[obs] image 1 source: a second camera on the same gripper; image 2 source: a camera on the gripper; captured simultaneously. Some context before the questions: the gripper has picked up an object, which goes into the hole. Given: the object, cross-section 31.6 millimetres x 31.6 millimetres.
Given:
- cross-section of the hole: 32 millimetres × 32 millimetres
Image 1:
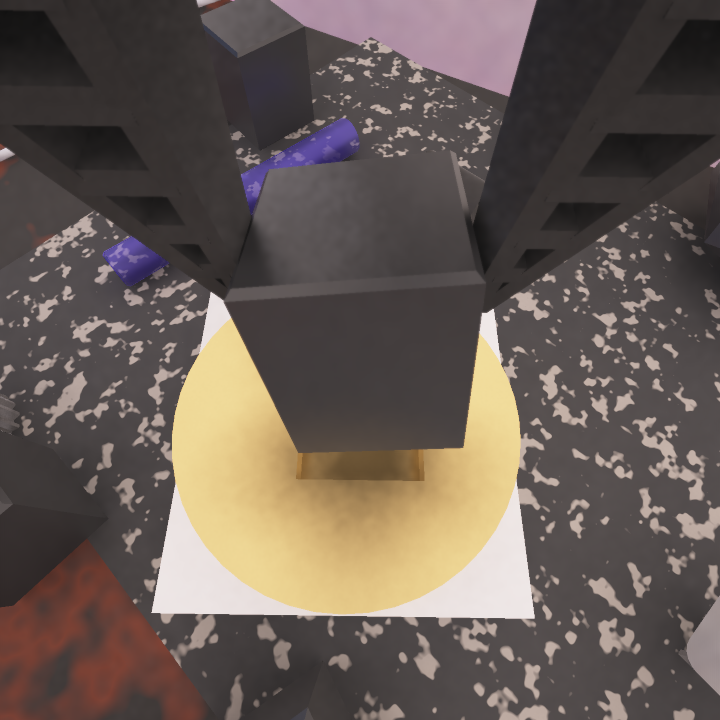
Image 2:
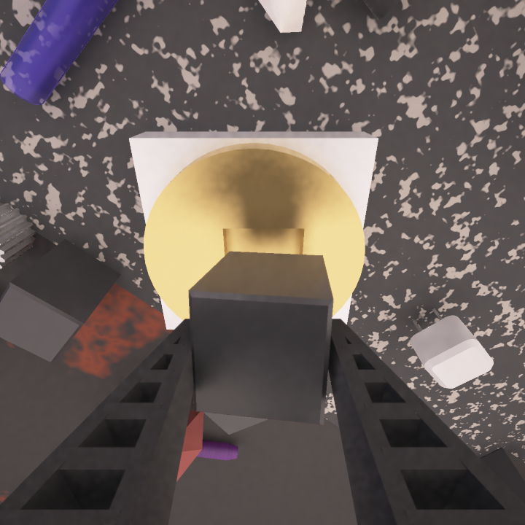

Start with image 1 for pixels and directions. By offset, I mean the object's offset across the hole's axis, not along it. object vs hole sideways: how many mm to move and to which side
3.8 mm, left
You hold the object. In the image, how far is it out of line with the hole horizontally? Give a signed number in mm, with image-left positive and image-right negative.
-3.8 mm
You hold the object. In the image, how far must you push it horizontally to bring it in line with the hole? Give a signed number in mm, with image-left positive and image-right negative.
+3.8 mm
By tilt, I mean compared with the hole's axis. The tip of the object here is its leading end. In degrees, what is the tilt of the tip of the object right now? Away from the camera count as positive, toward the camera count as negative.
-14°
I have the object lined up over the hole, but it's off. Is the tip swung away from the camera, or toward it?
Toward the camera.
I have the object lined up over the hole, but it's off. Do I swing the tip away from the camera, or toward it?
Away from the camera.
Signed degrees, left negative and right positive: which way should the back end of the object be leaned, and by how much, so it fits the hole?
+8°
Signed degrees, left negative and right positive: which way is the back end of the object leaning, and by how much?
-8°
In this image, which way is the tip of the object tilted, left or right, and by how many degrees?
Right, 8 degrees
